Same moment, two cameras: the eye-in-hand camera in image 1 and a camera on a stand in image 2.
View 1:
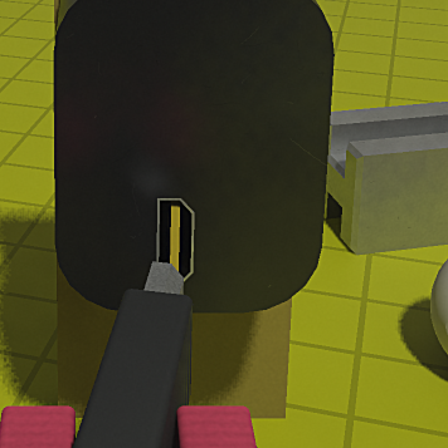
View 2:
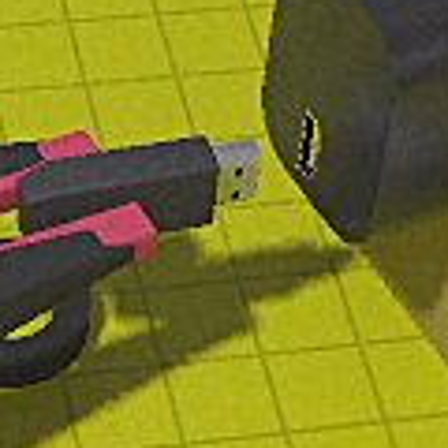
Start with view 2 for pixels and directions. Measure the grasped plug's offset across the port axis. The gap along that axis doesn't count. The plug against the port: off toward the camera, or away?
away

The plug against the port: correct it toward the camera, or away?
toward the camera

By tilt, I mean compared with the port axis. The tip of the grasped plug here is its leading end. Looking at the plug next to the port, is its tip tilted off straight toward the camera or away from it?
Its tip is tilted off toward the camera.

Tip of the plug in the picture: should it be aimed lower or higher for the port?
higher

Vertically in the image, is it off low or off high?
Low

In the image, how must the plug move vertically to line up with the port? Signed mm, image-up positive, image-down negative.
+1.2 mm

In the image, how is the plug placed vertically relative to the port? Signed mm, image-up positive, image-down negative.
-1.2 mm
